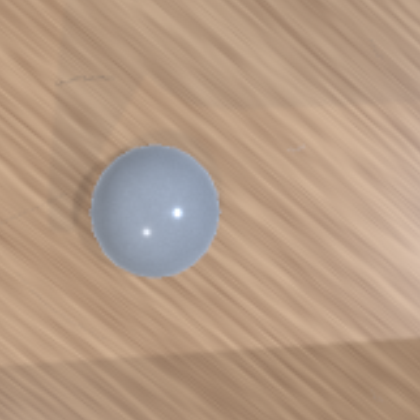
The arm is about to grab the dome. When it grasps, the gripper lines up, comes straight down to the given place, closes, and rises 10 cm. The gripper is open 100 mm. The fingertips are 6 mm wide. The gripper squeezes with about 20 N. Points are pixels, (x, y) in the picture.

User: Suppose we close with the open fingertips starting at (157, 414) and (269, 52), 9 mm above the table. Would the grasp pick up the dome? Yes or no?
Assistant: No
